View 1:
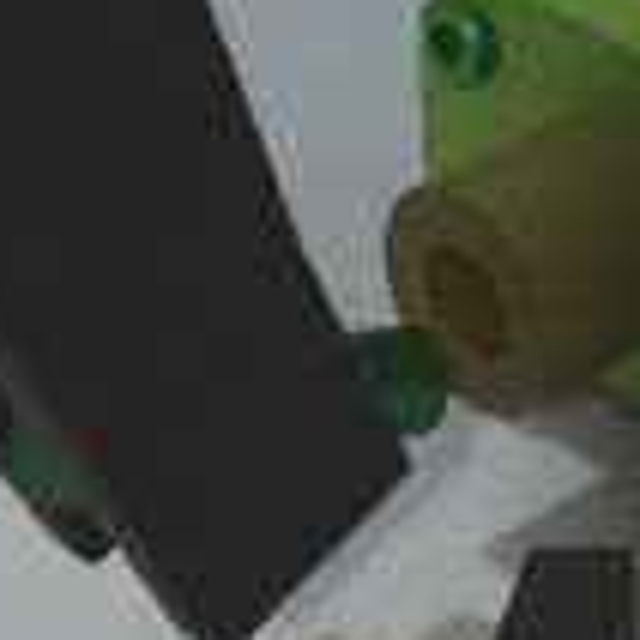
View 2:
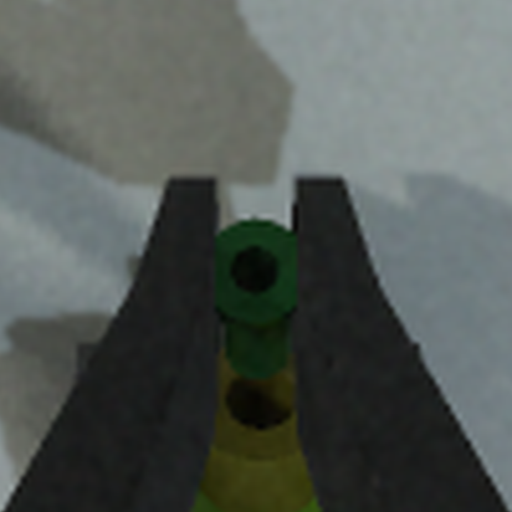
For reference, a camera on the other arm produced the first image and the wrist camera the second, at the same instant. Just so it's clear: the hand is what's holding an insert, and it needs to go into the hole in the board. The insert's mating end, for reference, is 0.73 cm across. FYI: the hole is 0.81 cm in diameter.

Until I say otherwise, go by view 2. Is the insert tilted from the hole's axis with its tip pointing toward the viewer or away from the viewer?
away
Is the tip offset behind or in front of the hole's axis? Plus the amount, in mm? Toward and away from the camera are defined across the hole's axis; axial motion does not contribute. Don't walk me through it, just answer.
behind, 3 mm
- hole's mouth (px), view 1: (466,304)
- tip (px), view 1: (408,381)
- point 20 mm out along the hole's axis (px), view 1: (221,430)
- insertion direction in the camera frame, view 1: [0.69, -0.46, 0.56]
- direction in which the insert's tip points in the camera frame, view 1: [0.62, -0.17, 0.76]
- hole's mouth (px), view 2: (261,398)
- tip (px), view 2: (257,347)
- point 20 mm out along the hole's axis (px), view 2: (261,289)
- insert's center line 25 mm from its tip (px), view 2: (255,279)
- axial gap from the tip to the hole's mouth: 5 mm
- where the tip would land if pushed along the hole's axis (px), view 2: (257,374)
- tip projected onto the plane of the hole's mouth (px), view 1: (472,348)
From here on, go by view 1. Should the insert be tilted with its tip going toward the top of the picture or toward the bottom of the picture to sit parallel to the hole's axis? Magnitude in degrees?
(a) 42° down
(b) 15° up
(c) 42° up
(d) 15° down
b
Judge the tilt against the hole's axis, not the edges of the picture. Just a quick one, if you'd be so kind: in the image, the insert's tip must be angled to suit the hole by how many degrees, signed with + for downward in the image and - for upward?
-15°
